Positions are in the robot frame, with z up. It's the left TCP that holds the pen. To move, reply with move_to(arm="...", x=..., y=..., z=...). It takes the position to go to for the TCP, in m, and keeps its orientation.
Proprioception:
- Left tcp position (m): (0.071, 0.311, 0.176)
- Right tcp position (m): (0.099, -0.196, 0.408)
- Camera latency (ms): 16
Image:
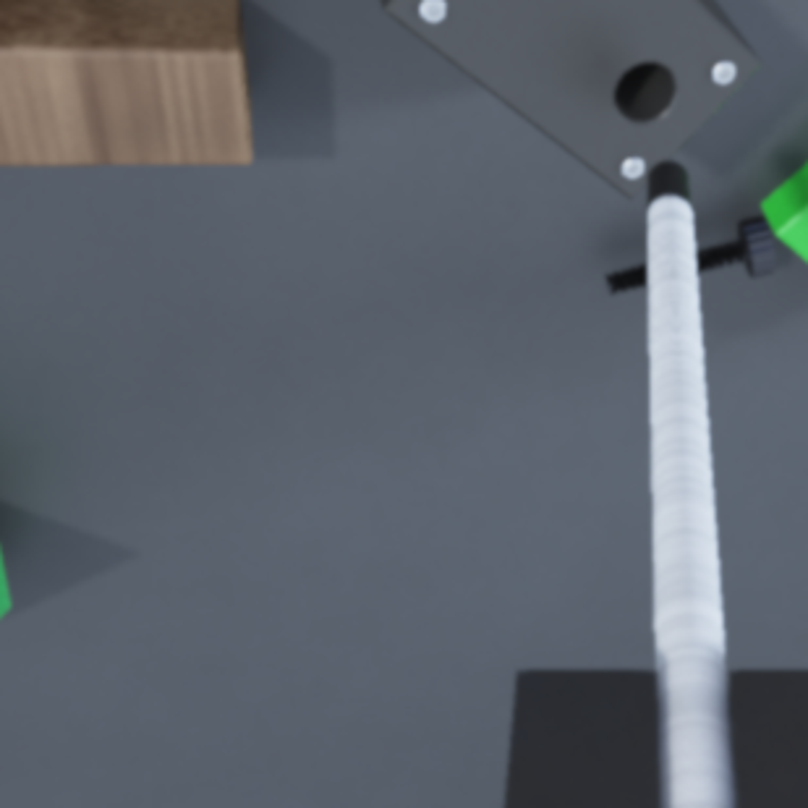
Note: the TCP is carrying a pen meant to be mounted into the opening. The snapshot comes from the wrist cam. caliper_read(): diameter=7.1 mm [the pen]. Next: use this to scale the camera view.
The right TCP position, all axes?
(0.099, -0.196, 0.408)

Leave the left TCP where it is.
move_to(arm="left", x=0.071, y=0.311, z=0.176)
